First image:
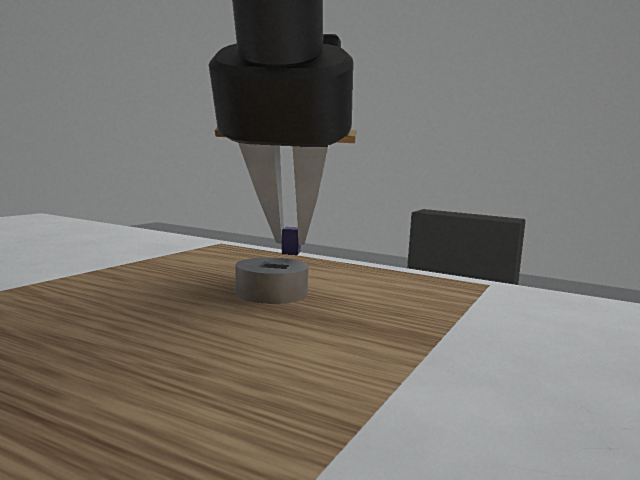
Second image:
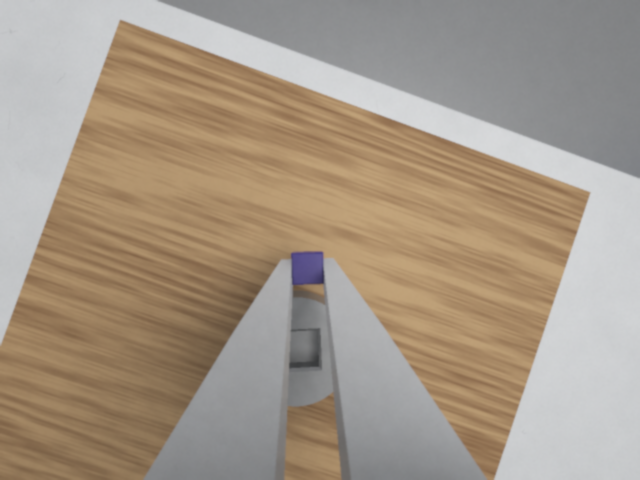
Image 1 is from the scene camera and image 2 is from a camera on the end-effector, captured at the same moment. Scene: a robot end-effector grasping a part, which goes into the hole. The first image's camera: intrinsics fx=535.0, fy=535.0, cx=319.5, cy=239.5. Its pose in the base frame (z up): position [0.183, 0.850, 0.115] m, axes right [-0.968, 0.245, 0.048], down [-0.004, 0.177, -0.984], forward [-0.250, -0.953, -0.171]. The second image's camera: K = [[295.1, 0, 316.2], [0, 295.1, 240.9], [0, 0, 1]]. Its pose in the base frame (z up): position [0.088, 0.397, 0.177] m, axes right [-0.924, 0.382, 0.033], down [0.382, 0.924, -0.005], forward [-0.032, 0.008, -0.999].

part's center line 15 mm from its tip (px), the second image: (307, 267)
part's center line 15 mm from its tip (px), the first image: (291, 236)
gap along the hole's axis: 1.1 mm
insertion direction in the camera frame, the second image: [-0.03, 0.00, 1.00]

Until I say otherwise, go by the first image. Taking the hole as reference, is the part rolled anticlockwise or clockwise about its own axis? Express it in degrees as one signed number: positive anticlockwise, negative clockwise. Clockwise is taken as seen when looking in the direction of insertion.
-1

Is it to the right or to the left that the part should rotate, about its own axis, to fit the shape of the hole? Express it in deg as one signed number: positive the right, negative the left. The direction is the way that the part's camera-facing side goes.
1
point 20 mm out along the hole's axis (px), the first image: (275, 239)
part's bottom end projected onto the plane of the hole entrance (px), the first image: (290, 254)
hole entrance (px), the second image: (300, 350)
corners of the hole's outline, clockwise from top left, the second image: (280, 332), (317, 331), (319, 367), (282, 369)
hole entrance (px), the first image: (274, 265)
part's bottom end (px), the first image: (291, 253)
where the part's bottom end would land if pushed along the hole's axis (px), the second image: (307, 264)

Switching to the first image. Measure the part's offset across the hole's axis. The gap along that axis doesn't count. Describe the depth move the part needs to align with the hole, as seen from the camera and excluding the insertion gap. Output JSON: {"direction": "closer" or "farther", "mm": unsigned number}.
{"direction": "closer", "mm": 42.9}
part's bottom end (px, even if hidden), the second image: (307, 264)
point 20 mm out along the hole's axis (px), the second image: (299, 366)
